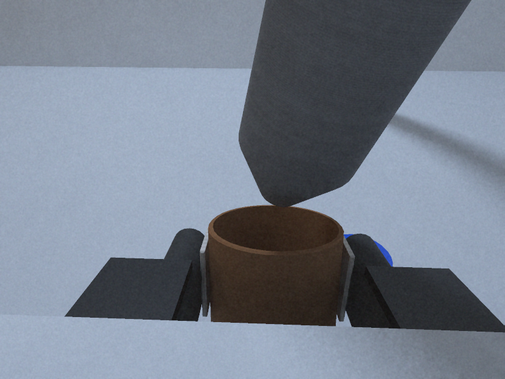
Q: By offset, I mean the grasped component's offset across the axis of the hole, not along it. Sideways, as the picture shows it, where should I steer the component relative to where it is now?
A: Further left
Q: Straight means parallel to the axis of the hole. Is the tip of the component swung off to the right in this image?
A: No.
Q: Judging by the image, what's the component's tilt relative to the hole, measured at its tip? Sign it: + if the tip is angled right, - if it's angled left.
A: -13°
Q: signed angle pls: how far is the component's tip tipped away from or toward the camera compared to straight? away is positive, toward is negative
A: +35°
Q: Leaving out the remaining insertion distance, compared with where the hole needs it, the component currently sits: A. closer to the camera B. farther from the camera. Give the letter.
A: B
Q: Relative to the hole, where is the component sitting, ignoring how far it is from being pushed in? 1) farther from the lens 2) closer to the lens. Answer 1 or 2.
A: 1
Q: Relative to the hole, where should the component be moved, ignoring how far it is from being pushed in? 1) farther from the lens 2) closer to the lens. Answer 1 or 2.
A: 2
